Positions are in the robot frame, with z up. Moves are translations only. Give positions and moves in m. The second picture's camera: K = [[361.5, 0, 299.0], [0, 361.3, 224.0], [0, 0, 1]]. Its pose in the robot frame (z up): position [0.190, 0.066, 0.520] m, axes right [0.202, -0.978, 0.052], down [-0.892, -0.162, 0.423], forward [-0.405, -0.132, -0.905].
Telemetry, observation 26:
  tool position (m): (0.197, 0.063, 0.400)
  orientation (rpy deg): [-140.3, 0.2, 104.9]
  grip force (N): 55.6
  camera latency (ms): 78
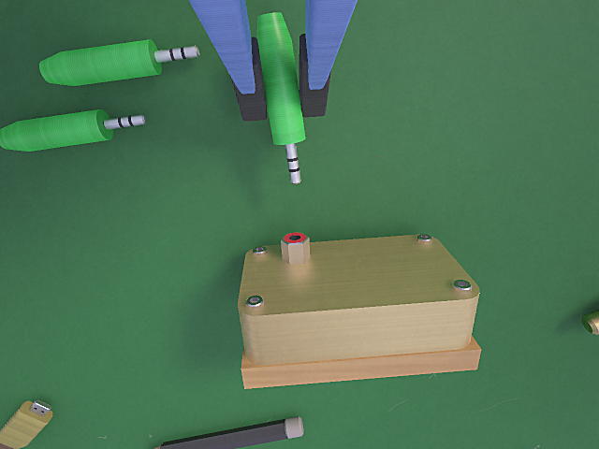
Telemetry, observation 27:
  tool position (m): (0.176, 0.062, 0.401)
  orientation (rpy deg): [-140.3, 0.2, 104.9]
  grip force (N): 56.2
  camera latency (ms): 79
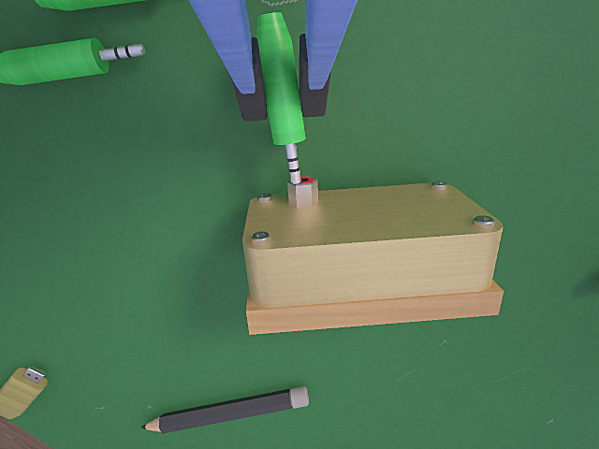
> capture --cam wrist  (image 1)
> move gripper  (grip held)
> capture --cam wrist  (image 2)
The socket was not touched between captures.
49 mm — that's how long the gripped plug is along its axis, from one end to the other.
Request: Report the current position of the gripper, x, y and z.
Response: (0.176, 0.062, 0.401)
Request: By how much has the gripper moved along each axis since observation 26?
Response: (-0.021, -0.001, 0.001)
